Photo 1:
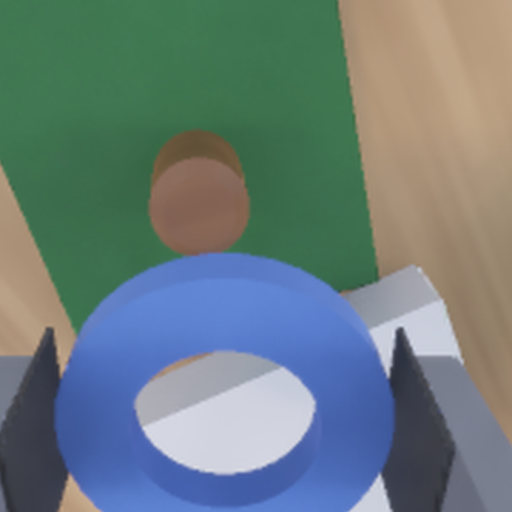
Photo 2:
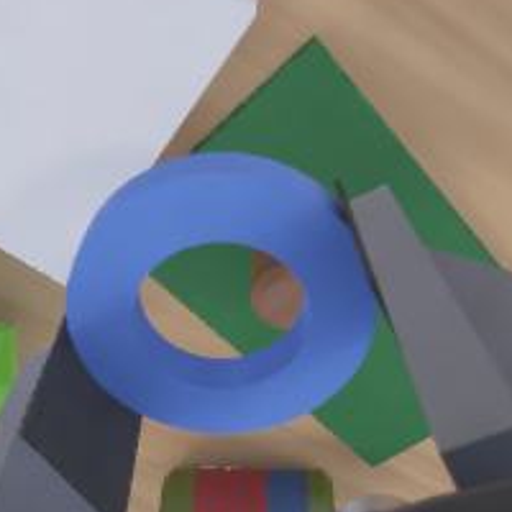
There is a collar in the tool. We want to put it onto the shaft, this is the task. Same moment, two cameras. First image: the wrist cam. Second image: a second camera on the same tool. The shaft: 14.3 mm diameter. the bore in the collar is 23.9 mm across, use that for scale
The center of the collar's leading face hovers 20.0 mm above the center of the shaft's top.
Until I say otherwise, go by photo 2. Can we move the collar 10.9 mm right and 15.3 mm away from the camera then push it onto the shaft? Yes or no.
No. Swing the collar's tail end 2.6° left, pivoting on its leading end. Then make that move, and guide it straight on.
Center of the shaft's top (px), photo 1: (199, 214)
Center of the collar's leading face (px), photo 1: (225, 403)
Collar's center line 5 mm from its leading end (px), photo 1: (224, 424)
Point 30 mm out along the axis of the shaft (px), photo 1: (205, 308)
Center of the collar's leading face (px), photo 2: (222, 292)
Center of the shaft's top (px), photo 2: (289, 303)
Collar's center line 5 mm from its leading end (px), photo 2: (221, 311)
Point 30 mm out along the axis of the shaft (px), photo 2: (295, 419)
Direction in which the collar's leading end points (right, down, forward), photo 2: [0.00, -0.58, 0.82]
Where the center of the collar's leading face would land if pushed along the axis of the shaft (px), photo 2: (228, 227)
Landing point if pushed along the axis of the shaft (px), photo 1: (218, 332)
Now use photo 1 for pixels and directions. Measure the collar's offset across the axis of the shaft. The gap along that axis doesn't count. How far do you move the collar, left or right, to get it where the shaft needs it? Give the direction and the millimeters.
1.4 mm left
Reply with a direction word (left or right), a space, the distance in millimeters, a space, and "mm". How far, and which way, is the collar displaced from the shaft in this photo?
right 1.4 mm
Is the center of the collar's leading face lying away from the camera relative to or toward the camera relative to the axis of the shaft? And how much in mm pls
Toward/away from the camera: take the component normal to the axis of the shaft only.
Away, 18.7 mm
